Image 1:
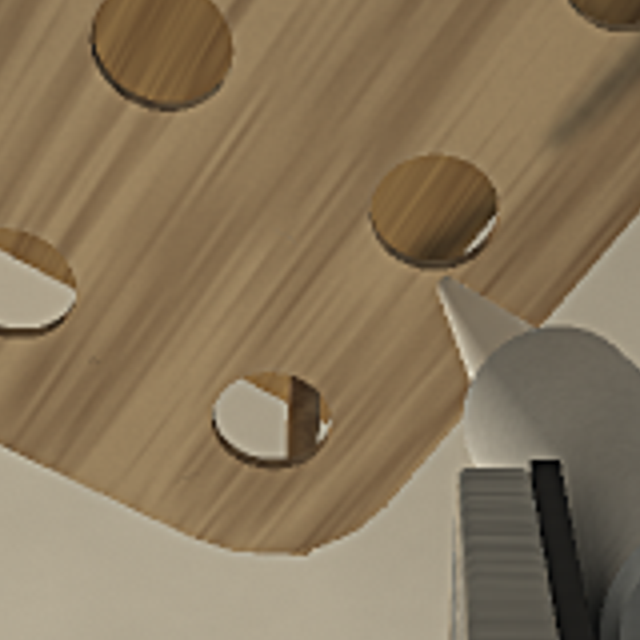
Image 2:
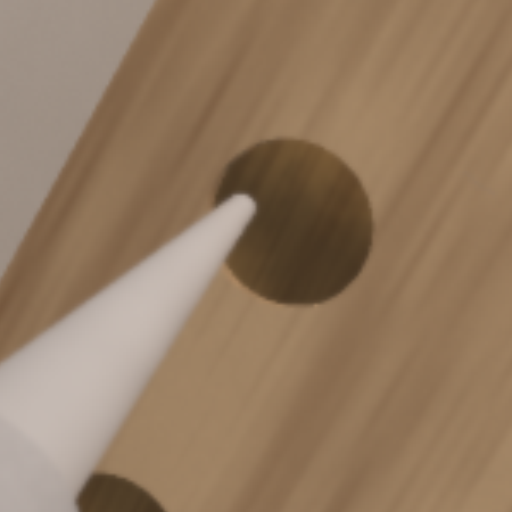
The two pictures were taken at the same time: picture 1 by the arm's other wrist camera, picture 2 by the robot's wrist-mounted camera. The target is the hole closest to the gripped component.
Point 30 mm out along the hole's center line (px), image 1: (445, 351)
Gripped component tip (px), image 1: (446, 286)
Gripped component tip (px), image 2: (242, 206)

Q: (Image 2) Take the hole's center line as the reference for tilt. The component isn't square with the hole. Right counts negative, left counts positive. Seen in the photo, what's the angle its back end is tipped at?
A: 7°

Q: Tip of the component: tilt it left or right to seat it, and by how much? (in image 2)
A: Left by 7°
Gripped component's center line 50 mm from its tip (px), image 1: (544, 405)

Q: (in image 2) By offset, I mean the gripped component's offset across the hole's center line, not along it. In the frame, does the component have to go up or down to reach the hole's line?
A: It has to go down in the frame.
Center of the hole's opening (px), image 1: (435, 213)
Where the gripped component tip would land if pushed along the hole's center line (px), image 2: (278, 201)

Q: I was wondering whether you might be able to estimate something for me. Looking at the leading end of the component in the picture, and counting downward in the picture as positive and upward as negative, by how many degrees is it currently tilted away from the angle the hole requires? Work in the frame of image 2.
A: -19°

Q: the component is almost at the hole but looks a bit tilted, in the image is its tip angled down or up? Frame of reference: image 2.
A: its tip is angled up.
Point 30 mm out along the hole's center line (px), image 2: (201, 239)
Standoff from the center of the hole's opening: 13 mm

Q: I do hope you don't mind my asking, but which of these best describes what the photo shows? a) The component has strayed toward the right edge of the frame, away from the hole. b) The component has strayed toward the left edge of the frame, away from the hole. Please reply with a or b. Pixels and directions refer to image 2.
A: b

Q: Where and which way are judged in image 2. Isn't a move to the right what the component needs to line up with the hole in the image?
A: Yes
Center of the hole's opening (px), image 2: (289, 224)
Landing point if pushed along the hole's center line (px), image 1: (442, 229)

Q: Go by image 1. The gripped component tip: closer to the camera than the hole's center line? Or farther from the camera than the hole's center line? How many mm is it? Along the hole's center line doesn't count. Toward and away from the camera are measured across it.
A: Farther, 2 mm

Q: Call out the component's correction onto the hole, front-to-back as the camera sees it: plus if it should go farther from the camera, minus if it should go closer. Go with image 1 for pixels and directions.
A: -2 mm

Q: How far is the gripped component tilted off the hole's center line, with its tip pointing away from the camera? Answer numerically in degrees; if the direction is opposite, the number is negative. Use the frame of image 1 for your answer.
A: 18
